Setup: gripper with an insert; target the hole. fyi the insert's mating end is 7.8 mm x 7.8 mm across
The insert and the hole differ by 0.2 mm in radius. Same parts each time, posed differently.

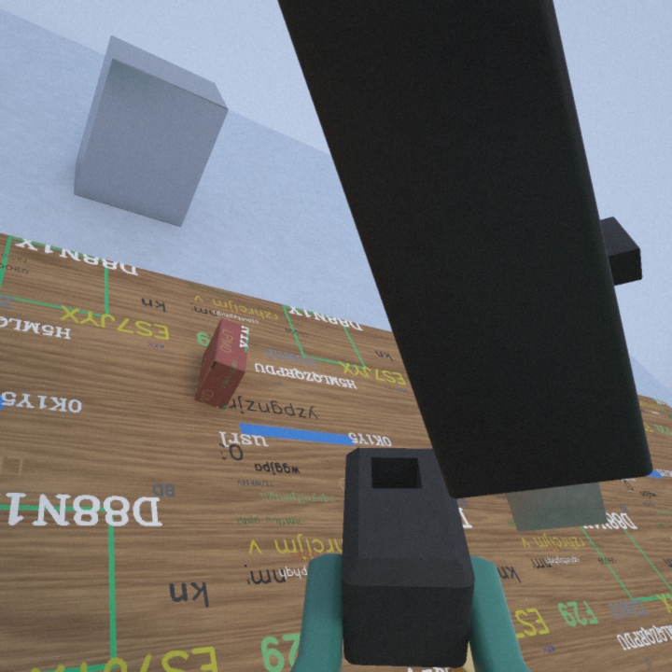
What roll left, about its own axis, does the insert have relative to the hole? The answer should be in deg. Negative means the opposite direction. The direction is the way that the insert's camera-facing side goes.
+11

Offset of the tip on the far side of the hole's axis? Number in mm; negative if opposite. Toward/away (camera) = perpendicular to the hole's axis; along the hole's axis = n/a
-28.0
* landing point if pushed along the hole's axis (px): (530, 649)

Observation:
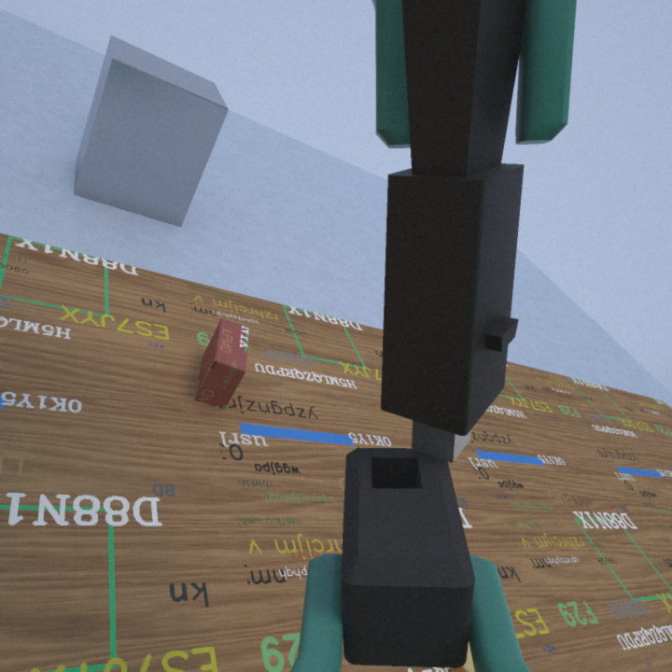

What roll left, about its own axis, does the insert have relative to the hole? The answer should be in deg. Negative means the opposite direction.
+32

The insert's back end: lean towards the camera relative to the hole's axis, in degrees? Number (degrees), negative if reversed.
0

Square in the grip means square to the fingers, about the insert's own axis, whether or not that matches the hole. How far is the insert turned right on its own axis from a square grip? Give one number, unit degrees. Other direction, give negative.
-32

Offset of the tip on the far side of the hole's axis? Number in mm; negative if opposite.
+8.1
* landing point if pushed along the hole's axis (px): (441, 447)

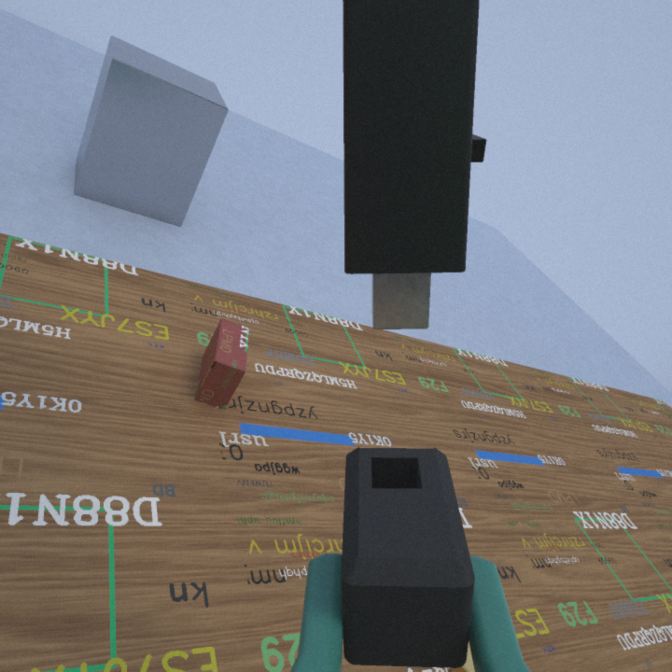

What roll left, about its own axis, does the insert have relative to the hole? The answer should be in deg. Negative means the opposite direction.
0

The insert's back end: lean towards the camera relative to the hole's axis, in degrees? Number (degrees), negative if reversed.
0

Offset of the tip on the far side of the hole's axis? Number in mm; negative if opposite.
0.0
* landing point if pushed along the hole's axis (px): (395, 472)

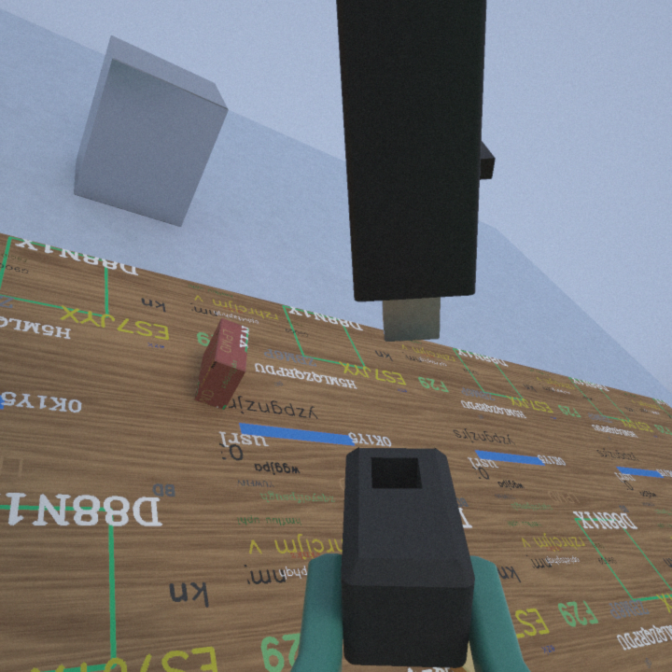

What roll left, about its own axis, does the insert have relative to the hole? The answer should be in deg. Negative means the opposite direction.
0

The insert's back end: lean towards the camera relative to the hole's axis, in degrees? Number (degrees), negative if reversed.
+9

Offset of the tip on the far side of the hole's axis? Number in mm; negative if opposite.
+0.3
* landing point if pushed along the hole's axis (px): (405, 471)

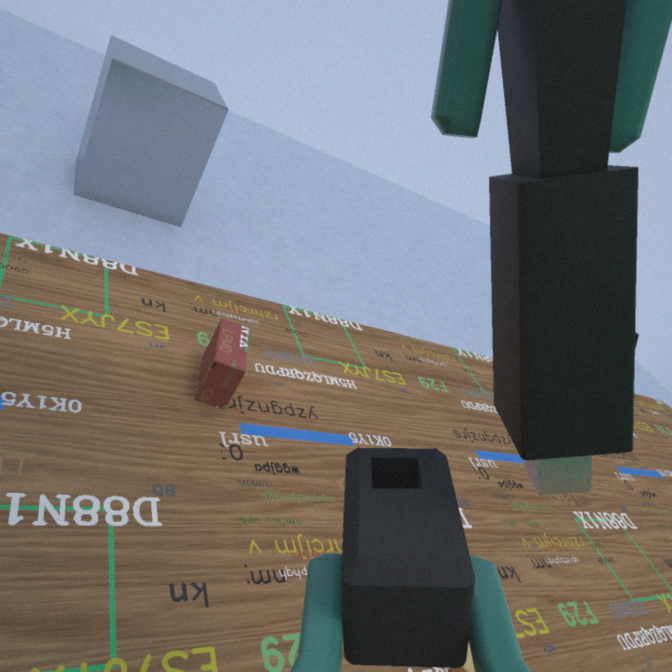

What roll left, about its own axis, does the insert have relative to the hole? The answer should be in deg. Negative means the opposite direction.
0

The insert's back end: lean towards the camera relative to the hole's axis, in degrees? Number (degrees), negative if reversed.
-4

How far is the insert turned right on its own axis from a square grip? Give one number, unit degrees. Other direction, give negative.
-1
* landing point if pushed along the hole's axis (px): (555, 484)
